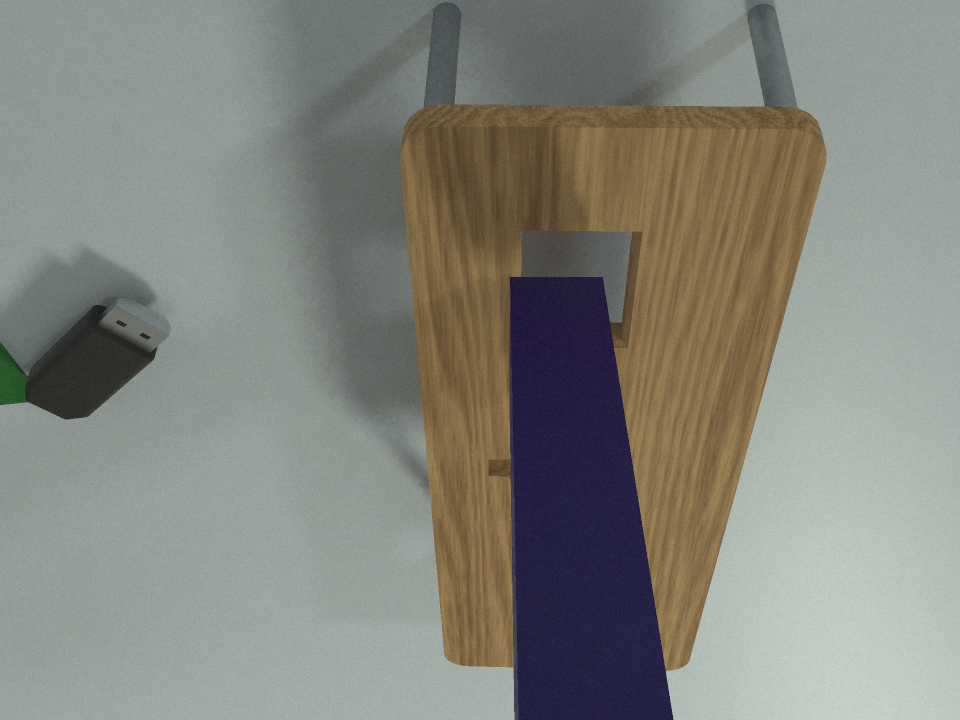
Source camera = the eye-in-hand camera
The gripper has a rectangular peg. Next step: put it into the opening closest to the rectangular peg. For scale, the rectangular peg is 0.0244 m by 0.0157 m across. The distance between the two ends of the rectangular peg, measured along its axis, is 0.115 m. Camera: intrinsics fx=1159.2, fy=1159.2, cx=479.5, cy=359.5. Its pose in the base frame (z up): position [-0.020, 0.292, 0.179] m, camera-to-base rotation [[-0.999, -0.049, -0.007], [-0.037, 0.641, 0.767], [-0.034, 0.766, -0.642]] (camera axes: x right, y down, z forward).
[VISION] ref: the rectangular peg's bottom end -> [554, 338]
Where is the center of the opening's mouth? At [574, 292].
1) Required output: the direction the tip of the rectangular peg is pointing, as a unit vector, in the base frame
[0.01, 0.30, -0.95]

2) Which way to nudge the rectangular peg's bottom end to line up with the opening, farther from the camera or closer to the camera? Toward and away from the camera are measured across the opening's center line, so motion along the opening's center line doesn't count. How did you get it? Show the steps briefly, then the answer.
Tip at [554, 338], opening at [574, 292]
Gap along the axis ≈ 7.9 mm
Pushed straight in, it lands at [554, 305]
Its miss has a component of 12.6 px farther from the camera
Scale that way ≈ 3.84 px/mm
Offset = 12.6 / 3.84 = 3.3 mm
Final answer: Closer

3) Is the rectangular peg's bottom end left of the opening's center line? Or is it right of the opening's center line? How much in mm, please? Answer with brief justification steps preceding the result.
Tip at [554, 338], opening at [574, 292]
Gap along the axis ≈ 7.9 mm
Pushed straight in, it lands at [554, 305]
Its miss has a component of 21.0 px left
Scale that way ≈ 5.64 px/mm
Offset = 21.0 / 5.64 = 3.7 mm
Final answer: 3.7 mm left

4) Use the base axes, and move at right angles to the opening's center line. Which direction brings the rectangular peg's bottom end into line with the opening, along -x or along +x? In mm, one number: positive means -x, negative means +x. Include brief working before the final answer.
Move right ≈ 3.7 mm, along [-0.99, -0.10, 0.00]
Move farther from the camera ≈ -3.3 mm, along [-0.10, 0.99, 0.00]
x: 3.7 × -0.99 + -3.3 × -0.1 = -3.3 mm
Final answer: 3.3

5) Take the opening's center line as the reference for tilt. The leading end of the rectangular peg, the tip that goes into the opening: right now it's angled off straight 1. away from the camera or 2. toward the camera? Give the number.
1

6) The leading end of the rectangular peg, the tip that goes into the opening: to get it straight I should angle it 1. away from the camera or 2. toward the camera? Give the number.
2

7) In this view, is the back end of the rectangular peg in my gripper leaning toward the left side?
No

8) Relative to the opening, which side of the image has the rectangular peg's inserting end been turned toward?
Left

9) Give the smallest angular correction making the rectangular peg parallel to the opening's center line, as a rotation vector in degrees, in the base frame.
[-17, 0, 0]

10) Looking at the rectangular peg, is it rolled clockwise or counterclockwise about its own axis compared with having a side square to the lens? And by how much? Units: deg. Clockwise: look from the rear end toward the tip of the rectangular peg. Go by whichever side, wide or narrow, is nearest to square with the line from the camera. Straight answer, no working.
5° clockwise

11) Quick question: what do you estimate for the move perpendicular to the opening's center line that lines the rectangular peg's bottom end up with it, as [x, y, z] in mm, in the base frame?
[-3.4, -3.7, 0.0]

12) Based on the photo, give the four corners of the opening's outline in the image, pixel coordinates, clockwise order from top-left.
[521, 234], [636, 235], [622, 344], [520, 342]

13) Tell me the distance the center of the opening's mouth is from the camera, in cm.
20.6 cm

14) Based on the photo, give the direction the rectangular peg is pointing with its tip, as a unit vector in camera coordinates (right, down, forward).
[0.01, -0.54, 0.84]

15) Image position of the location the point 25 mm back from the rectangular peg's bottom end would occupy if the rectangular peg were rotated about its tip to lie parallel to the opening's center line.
[555, 455]
